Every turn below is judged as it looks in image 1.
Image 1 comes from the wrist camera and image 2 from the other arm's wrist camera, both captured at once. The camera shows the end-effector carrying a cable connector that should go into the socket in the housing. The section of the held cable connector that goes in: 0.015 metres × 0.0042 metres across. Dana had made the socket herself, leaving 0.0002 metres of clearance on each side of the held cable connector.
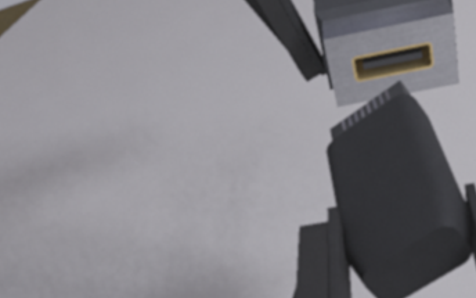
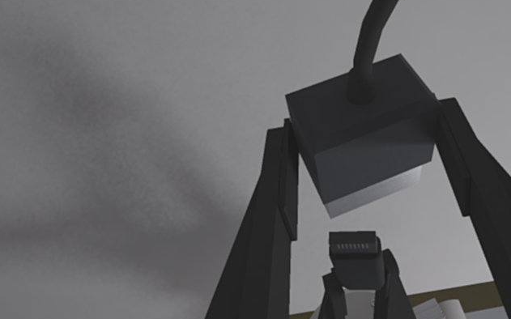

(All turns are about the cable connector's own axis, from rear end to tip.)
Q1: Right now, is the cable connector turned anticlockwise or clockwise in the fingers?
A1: Anticlockwise
